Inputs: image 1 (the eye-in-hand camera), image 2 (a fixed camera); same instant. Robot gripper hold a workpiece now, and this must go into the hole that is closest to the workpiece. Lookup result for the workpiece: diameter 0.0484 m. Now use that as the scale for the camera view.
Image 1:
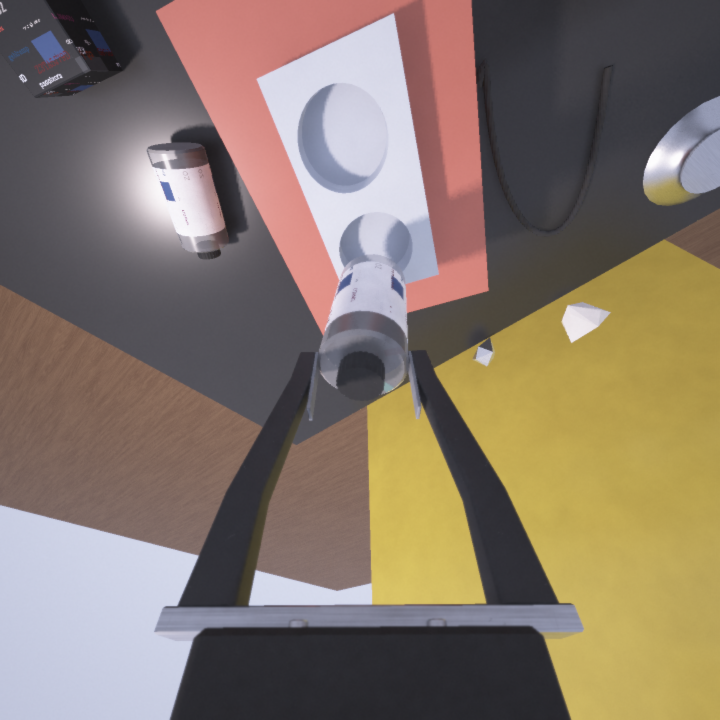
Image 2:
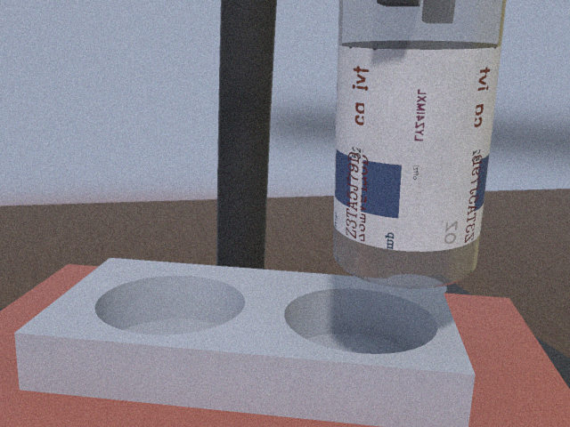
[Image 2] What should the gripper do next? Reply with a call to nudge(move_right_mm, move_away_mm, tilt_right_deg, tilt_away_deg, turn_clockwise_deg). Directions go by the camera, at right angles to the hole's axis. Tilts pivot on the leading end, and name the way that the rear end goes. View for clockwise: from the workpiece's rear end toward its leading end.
nudge(-13.5, 6.4, 1, 5, 0)
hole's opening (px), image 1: x=375, y=250
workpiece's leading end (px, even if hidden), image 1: x=372, y=284
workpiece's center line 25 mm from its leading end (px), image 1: x=370, y=302
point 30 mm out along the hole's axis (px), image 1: x=377, y=268
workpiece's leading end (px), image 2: x=402, y=259
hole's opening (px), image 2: x=359, y=317
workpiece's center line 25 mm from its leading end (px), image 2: x=407, y=190
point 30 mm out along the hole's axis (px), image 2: x=365, y=240
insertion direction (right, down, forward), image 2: [-0.04, 0.97, 0.25]
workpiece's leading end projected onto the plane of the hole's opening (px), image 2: x=396, y=328
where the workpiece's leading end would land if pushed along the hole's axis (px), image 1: x=371, y=268
